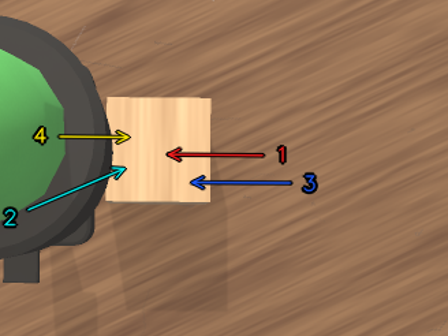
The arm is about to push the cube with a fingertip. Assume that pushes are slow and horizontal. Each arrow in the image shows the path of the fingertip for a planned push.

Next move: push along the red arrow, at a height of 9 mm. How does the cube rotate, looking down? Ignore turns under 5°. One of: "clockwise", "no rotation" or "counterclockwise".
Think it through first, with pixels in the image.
The push goes from (262, 155) to (168, 154).
In the image, it goes mostly left.
The center of mass is at (157, 153).
The push's line passes through the center of mass.
Pushing left, through the center of mass, slides it with almost no turn.
Answer: no rotation
